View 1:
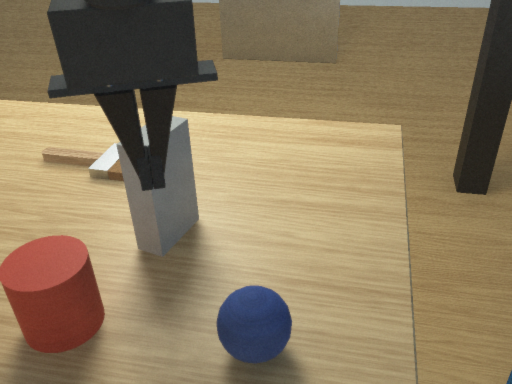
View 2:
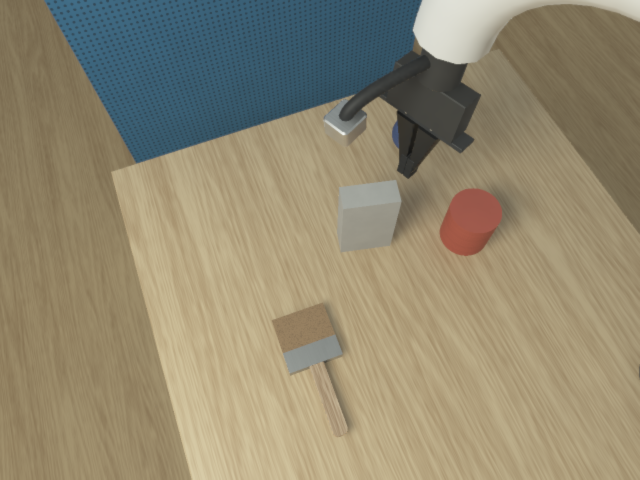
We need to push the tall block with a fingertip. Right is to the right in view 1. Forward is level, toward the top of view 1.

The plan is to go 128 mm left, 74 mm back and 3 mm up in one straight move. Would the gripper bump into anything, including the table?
No
